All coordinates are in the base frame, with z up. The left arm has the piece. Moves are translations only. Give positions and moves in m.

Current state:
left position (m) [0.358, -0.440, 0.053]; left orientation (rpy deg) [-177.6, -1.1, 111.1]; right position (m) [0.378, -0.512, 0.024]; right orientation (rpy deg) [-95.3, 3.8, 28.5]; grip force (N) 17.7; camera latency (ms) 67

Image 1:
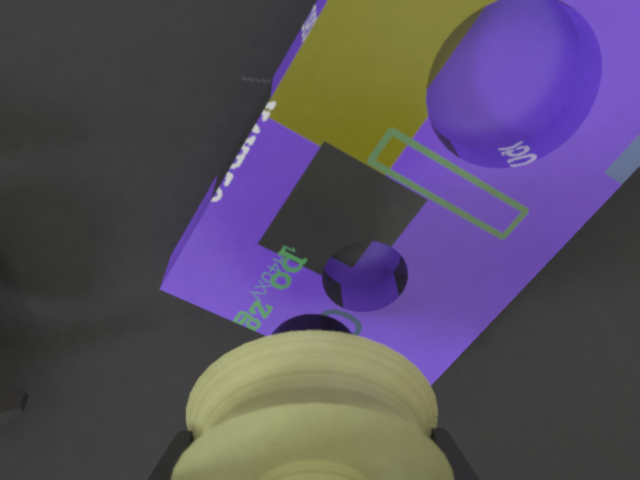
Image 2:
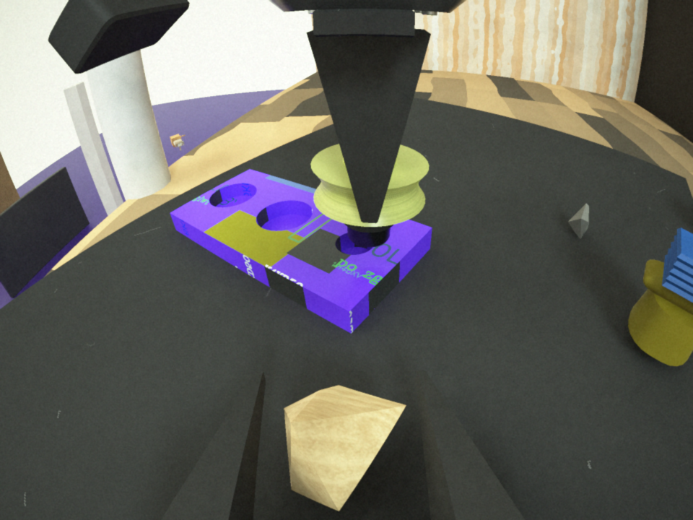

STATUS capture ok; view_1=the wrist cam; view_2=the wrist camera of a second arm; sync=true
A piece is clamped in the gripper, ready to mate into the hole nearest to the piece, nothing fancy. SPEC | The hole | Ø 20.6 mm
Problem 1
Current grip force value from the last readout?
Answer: 17.7 N
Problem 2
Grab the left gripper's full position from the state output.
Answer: [0.358, -0.440, 0.053]
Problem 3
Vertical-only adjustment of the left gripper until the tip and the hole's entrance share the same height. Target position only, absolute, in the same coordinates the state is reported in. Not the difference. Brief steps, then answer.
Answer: Now at [0.358, -0.440, 0.053]
Move by [0.000, 0.000, -0.014]
x: 0.358 + 0.000 = 0.358
y: -0.440 + 0.000 = -0.440
z: 0.053 - 0.014 = 0.039
Answer: [0.358, -0.440, 0.039]
